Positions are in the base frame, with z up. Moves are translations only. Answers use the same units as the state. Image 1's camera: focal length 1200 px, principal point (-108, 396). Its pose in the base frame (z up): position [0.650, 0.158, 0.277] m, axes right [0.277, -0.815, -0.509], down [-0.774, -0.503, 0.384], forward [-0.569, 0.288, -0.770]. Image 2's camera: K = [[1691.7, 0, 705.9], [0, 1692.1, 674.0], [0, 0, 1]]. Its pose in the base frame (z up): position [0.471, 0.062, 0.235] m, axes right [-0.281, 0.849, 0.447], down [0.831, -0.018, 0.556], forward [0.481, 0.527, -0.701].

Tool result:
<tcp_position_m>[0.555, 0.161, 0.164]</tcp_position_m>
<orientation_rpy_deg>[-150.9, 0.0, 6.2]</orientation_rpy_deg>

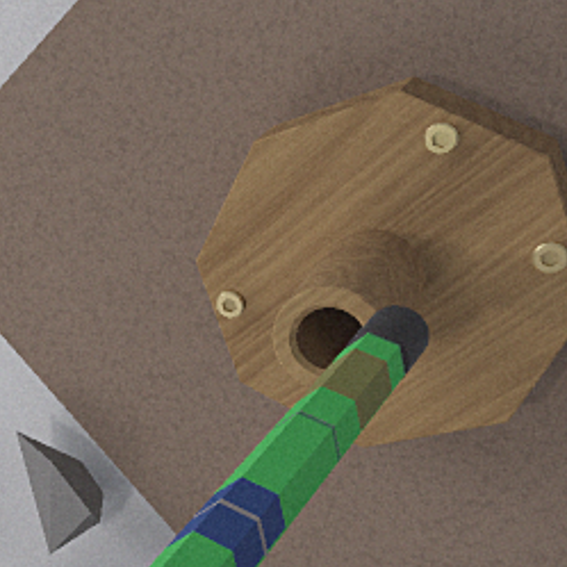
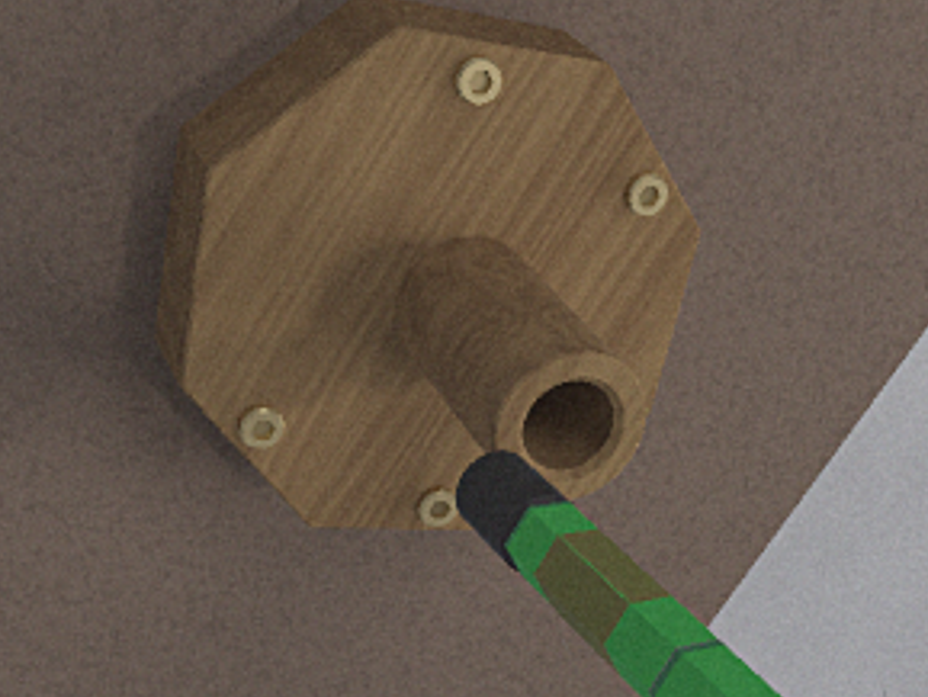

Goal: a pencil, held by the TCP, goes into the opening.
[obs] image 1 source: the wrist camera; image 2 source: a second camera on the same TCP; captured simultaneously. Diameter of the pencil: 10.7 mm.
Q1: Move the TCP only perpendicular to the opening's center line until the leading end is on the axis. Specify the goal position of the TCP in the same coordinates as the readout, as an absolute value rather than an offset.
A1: [0.547, 0.171, 0.164]

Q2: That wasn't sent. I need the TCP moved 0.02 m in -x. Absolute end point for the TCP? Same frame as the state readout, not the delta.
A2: [0.535, 0.161, 0.164]
